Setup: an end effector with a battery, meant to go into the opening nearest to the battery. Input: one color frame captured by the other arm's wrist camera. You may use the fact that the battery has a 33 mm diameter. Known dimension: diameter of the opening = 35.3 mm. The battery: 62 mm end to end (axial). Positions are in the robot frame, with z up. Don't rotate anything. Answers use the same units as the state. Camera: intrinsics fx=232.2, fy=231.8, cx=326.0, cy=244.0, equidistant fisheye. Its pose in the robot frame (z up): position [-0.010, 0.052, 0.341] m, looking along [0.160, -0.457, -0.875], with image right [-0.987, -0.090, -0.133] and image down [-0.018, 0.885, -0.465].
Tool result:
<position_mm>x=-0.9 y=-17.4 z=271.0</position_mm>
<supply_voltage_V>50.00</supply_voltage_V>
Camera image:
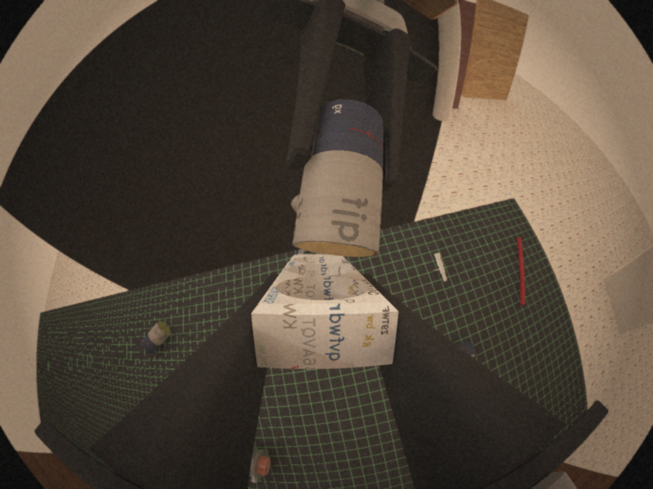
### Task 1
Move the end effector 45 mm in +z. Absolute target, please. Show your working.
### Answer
Now at x=-0.9 y=-17.4 z=271.0
Move by x=0.0 y=0.0 z=45.0
x: -0.9 + 0.0 = -0.9
y: -17.4 + 0.0 = -17.4
z: 271.0 + 45.0 = 316.0
Answer: x=-0.9 y=-17.4 z=316.0
